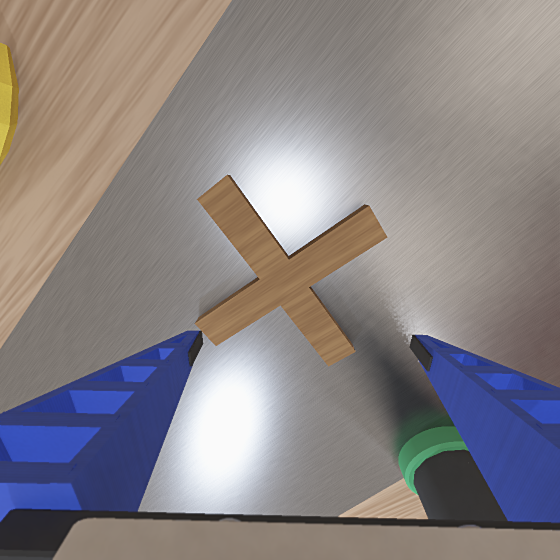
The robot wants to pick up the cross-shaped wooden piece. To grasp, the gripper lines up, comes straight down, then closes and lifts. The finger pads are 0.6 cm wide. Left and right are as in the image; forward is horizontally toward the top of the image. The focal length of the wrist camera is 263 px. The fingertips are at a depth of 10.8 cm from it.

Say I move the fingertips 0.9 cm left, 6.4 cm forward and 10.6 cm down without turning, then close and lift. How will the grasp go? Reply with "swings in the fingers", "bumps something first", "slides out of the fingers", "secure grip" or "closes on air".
bumps something first

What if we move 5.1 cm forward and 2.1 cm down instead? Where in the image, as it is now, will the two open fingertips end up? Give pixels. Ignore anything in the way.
(204, 204) and (409, 206)

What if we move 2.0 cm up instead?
(185, 368) and (435, 374)

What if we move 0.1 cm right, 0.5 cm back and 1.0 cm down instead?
(212, 333) and (400, 337)

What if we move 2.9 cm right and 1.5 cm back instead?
(274, 367) and (473, 371)

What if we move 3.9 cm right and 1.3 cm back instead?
(296, 364) and (497, 368)

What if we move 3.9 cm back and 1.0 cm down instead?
(216, 392) and (387, 396)

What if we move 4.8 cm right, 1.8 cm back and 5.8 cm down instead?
(307, 311) and (440, 313)
